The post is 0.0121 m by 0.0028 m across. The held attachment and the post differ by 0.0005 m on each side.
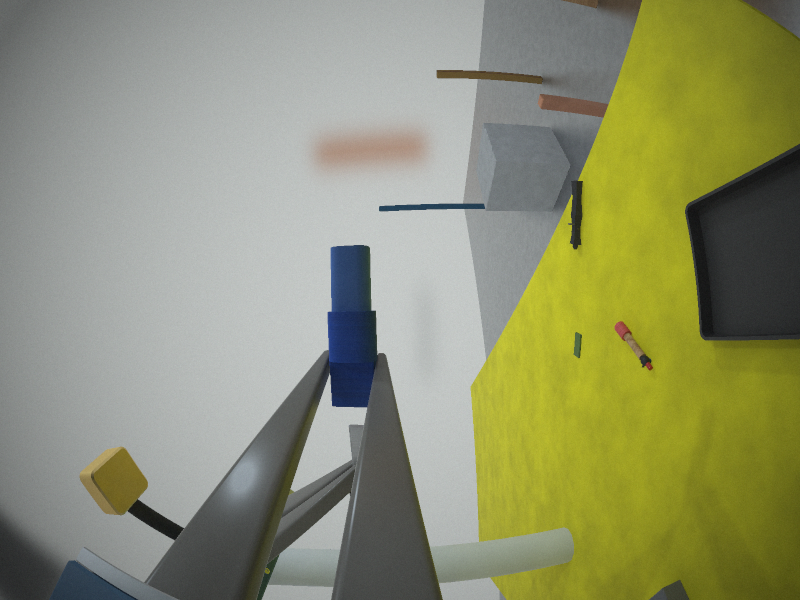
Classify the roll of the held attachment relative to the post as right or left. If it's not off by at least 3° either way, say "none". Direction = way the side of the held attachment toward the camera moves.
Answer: none
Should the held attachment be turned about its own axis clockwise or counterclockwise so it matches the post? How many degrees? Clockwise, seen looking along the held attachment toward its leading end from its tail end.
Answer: 0.0°
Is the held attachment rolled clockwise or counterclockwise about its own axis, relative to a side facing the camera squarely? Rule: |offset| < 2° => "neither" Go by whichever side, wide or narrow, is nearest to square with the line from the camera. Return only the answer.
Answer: Clockwise
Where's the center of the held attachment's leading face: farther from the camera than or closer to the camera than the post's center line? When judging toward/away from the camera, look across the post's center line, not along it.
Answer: Farther
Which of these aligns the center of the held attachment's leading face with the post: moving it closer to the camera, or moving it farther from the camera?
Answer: Closer
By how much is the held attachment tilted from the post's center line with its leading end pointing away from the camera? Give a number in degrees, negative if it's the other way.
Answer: -15.1
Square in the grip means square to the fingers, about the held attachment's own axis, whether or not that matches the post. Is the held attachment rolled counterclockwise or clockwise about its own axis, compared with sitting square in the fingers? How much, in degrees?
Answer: Clockwise, 0.9°
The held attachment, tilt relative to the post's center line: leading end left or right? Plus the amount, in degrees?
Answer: Left, 1.2°
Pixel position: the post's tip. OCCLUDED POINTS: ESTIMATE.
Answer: x=361, y=426
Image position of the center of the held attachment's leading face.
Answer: x=355, y=404
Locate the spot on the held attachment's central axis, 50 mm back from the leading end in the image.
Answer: x=351, y=295
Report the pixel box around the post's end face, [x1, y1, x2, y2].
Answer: [348, 424, 374, 428]
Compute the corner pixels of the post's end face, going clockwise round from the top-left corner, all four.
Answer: x=349, y=424, x=374, y=425, x=373, y=428, x=348, y=427
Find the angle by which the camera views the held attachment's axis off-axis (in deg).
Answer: 73.6°
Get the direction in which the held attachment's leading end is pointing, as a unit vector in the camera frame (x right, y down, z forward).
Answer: [0.03, 1.00, -0.01]
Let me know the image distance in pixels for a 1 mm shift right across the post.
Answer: 2.1
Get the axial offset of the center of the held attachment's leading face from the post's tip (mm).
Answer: 12 mm
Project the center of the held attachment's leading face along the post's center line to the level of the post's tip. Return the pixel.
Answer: x=357, y=424
